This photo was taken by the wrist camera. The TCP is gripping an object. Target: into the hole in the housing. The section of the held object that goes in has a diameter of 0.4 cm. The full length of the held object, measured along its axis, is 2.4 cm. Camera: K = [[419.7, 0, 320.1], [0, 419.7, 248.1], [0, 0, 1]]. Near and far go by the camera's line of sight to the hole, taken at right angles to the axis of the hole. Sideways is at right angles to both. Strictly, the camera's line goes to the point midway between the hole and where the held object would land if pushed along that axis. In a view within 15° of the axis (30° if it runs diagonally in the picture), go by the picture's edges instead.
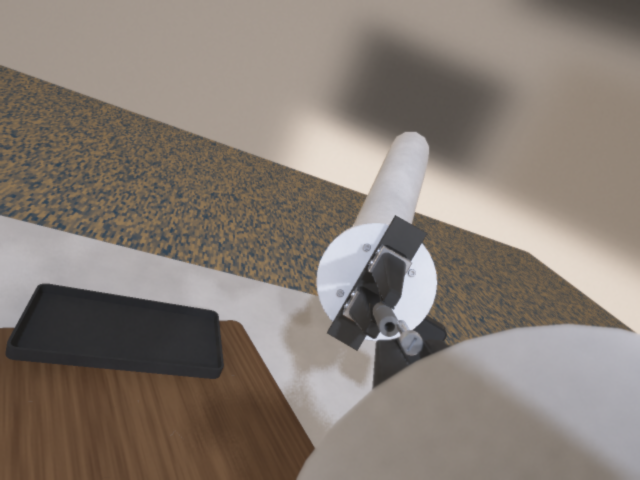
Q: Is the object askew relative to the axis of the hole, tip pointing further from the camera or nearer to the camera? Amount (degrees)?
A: 3° further

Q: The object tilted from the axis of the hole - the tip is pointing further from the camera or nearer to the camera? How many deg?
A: 3° further

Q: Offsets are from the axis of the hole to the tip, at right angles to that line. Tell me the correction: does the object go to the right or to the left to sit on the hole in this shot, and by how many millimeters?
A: To the left, 4.4 millimeters

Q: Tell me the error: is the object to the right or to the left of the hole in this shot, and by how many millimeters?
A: To the right, 4.4 millimeters
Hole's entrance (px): [389, 326]
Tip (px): [401, 324]
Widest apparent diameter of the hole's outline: 11 px
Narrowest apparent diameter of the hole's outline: 10 px
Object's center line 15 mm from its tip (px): [407, 336]
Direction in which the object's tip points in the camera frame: [0.04, -0.09, 0.99]
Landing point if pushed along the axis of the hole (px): [397, 319]
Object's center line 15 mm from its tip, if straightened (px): [408, 338]
